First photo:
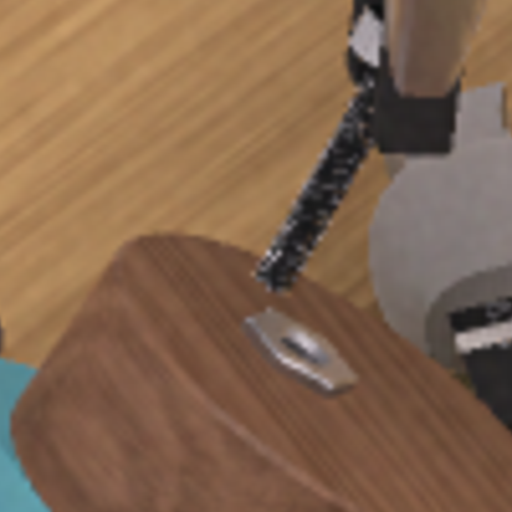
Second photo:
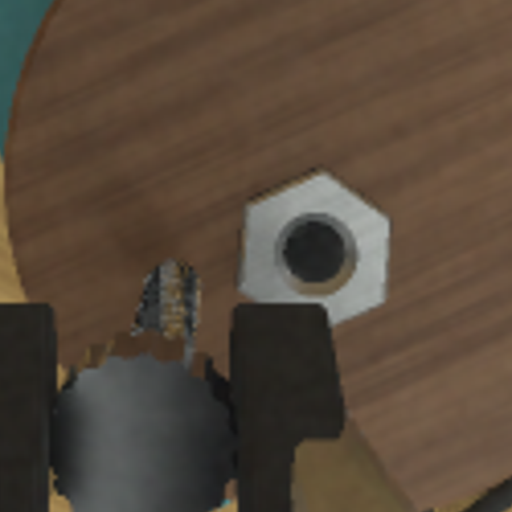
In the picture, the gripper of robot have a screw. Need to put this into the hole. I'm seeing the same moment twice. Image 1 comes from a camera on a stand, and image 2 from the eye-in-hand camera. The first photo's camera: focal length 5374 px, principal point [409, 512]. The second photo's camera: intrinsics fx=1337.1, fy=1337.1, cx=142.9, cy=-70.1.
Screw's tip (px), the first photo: [270, 284]
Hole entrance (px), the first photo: [303, 346]
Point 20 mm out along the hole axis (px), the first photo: [400, 206]
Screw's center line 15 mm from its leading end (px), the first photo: [333, 173]
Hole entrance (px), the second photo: [315, 254]
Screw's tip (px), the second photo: [173, 286]
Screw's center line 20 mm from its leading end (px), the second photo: [156, 369]
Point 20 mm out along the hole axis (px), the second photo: [351, 314]
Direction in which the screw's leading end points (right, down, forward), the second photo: [0.08, -0.03, 1.00]
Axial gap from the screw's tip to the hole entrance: 0.4 mm
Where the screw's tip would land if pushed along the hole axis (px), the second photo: [173, 285]
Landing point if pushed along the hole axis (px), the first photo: [269, 287]
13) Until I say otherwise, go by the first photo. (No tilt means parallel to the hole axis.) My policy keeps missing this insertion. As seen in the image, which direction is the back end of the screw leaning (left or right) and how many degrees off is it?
Left, 5 degrees
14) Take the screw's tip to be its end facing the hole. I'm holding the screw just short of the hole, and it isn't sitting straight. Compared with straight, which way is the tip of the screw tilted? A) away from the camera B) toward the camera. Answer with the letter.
B
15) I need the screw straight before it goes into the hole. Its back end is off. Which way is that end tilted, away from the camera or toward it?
Away from the camera.
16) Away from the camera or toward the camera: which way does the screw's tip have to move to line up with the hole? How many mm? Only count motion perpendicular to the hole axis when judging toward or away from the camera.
Toward, 10.5 mm
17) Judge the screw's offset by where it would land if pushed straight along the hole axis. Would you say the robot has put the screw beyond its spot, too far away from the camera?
Yes
